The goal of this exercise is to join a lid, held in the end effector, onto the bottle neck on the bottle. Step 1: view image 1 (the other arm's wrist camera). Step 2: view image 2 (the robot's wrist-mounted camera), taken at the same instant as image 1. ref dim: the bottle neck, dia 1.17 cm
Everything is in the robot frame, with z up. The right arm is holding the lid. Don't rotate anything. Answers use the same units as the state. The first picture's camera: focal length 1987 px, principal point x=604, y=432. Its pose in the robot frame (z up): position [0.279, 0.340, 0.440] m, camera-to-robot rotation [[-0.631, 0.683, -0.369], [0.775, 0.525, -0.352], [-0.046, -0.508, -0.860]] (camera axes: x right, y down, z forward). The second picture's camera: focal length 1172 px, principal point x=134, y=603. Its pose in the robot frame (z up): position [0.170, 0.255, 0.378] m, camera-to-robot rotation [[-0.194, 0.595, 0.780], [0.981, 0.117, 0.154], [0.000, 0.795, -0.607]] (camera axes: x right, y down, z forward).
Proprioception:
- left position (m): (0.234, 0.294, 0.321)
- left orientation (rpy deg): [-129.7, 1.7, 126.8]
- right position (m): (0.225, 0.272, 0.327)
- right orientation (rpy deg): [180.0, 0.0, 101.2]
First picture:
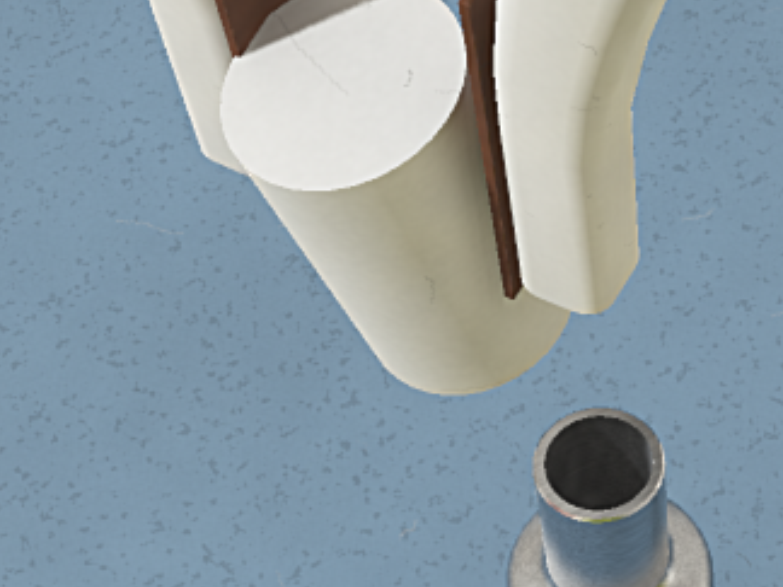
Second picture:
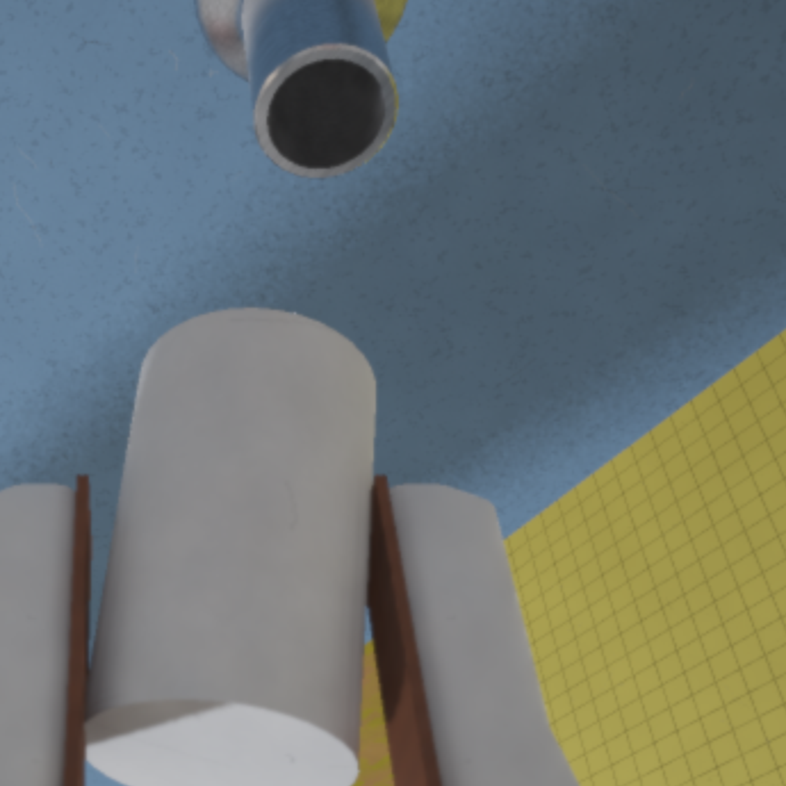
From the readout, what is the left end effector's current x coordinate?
0.234 m

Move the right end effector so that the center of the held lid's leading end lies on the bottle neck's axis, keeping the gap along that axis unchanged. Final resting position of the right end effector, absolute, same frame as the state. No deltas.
(0.219, 0.278, 0.327)

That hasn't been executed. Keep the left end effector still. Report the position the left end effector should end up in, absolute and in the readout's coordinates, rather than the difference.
(0.234, 0.294, 0.321)
